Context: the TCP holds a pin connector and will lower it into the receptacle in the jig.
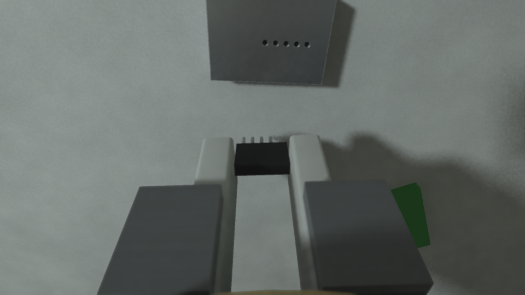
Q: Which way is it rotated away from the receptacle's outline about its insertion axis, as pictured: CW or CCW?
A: CCW

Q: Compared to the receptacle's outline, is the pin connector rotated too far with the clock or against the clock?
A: against

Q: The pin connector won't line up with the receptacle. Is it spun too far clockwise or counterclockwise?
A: It's spun 4° too far counterclockwise.

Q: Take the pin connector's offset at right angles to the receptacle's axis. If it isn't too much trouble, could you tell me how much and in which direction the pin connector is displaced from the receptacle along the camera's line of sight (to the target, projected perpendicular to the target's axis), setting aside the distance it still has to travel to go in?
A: 33.9 mm away from the camera

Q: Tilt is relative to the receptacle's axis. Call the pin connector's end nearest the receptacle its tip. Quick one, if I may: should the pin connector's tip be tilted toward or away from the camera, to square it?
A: Toward

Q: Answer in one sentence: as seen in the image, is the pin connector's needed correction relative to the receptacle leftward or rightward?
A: Its needed correction is rightward.

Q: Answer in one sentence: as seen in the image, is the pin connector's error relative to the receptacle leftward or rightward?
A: Its error is leftward.

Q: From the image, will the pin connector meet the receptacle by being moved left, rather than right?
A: No
